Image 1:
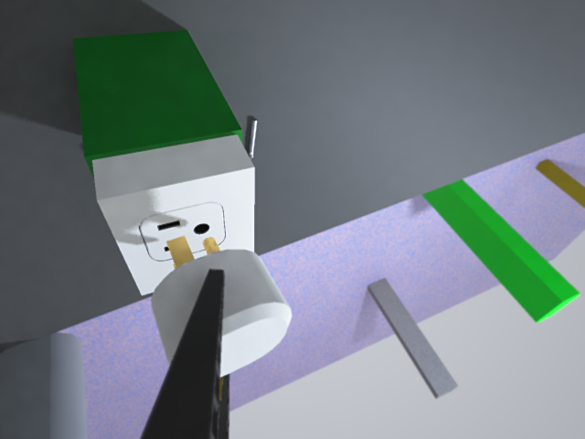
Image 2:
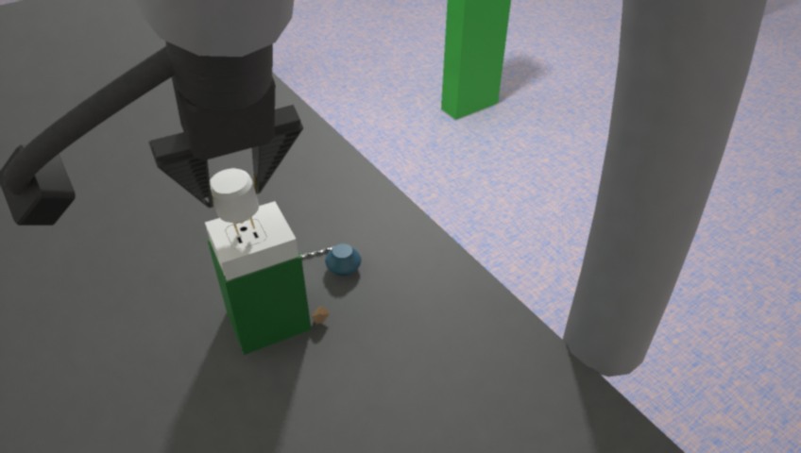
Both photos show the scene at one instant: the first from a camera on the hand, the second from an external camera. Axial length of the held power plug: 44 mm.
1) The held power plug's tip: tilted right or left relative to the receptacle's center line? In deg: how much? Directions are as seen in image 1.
left, 5°
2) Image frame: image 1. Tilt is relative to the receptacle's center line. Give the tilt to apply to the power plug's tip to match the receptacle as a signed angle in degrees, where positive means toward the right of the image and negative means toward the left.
+5°
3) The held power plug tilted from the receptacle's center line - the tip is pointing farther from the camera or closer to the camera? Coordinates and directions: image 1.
farther
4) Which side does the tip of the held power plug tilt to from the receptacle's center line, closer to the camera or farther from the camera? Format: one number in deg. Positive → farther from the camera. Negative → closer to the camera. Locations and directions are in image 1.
4
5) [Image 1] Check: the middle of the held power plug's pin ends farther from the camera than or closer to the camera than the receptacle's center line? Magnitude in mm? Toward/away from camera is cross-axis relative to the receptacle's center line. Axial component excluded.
closer, 0.3 mm
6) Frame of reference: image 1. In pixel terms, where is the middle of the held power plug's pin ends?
(192, 246)
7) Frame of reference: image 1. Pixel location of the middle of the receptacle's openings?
(186, 233)
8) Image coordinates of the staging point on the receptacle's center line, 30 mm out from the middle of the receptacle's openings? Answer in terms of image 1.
(206, 301)
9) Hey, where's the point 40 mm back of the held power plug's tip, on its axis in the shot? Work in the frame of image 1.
(234, 339)
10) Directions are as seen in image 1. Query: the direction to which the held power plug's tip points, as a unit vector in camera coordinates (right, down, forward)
[-0.48, -0.65, 0.60]
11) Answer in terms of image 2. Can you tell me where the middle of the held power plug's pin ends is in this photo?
(243, 226)
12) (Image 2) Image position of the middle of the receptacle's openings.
(245, 233)
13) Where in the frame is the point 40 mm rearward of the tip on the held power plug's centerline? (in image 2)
(230, 184)
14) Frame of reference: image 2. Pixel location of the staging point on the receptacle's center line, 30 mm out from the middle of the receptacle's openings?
(239, 204)
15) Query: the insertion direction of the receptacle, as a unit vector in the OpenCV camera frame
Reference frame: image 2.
[-0.01, 0.74, 0.68]
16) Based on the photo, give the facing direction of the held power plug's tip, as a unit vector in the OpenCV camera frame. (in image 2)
[0.09, 0.76, 0.64]
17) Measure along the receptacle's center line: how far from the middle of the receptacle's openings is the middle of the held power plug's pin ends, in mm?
7.0 mm
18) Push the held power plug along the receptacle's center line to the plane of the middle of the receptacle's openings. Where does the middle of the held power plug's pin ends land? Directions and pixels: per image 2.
(245, 232)
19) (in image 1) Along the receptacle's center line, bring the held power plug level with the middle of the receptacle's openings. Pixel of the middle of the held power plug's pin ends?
(188, 231)
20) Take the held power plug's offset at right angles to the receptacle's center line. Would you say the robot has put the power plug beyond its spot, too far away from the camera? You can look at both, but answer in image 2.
Yes
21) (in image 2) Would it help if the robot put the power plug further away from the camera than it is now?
No
